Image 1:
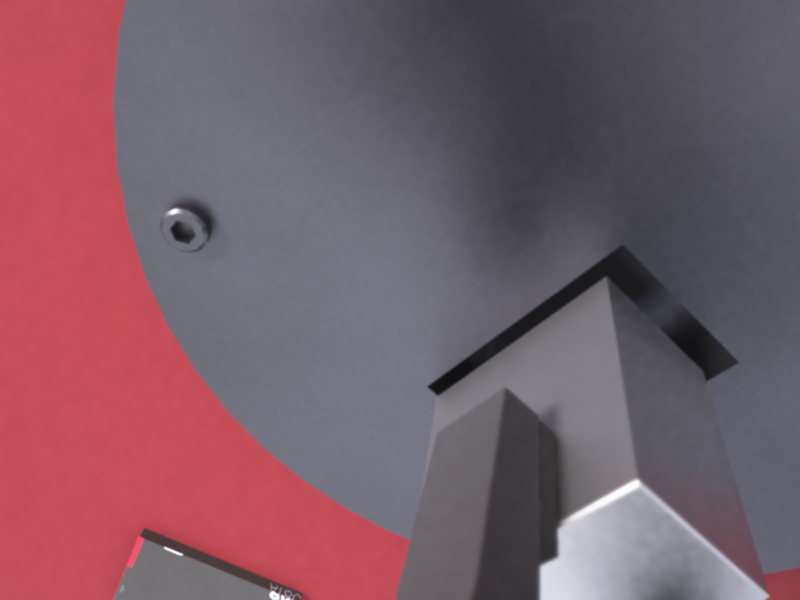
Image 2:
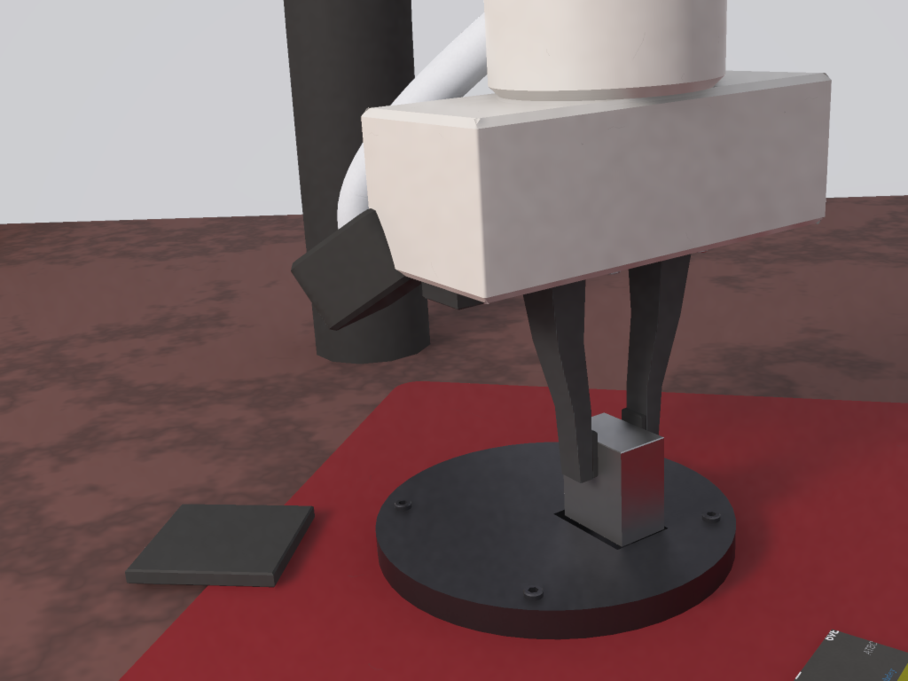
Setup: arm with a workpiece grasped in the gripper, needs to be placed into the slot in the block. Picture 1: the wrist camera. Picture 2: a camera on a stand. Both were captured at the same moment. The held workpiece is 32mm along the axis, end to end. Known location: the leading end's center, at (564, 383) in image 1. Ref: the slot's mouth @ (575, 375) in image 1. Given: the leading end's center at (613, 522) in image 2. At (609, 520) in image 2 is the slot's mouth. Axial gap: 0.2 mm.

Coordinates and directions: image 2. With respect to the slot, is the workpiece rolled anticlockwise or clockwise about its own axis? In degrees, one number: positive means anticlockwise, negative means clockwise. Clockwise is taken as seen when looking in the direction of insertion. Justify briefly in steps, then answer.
Across its leading end, its midline runs from (592, 531) to (634, 514)
Matched to the slot, that would run from (592, 531) to (634, 514)
So it's rolled about 0°
So: 0
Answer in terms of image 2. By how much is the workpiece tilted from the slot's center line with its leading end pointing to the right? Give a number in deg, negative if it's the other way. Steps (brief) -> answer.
Leading end at (613, 522)
30 mm back along its center line: (612, 437)
If it were straight, that would be at (612, 437)
The difference has a component of 0.1 px to the left
At about 3.2 px/mm, that's 0.1 / 3.2 = 0.0 mm
Its tail end leans asin(0.0 / 30) = 0° that way
So: 0
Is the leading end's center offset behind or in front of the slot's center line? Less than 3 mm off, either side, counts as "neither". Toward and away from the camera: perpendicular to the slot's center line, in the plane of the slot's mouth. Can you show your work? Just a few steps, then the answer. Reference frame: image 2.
Image 2: leading end at (613, 522), slot at (609, 520)
Image 1: leading end at (564, 383), slot at (575, 375)
Let g be the gap along the axis, d the offset away from image 2's camera, and s the offset to the right in image 2
s ≈ 1.2 mm
In image 2 it looks -0.5 mm out along the axis: 0.89 g + 0.46 d = -0.5
In image 1 it looks -1.5 mm across the axis (right is positive): 1.0 d - 0.08 s = -1.5
Solving: g = 0.2 mm, d = -1.4 mm
So: neither
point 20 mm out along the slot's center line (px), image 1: (584, 496)
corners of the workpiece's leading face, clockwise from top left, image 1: (436, 395), (606, 275), (702, 369), (529, 472)
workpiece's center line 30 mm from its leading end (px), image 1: (574, 586)
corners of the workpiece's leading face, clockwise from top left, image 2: (564, 515), (605, 499), (664, 529), (621, 547)
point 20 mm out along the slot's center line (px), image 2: (608, 464)
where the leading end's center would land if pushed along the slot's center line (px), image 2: (613, 523)
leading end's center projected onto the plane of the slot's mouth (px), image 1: (563, 382)
